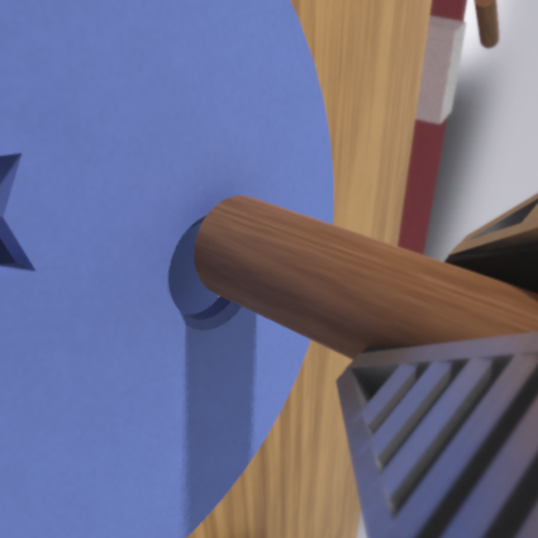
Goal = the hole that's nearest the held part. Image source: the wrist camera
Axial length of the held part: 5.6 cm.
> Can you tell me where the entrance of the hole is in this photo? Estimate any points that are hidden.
(215, 272)
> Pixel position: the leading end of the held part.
(235, 246)
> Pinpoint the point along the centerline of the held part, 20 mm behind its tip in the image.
(357, 296)
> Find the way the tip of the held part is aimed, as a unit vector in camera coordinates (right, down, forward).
[-0.77, -0.37, 0.52]
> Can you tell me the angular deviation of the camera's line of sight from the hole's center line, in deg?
47
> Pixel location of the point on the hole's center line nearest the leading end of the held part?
(227, 276)
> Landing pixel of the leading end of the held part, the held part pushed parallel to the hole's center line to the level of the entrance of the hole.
(224, 243)
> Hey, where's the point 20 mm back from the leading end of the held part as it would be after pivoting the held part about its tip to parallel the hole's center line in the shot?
(367, 286)
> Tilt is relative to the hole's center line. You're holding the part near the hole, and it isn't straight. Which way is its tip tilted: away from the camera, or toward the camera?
away
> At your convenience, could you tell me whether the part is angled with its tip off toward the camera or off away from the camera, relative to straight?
Away
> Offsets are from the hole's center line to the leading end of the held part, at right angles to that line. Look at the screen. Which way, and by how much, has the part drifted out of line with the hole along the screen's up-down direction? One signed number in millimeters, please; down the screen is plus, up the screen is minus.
-4.0 mm
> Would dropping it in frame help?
Yes
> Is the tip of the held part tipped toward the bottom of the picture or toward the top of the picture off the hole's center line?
up
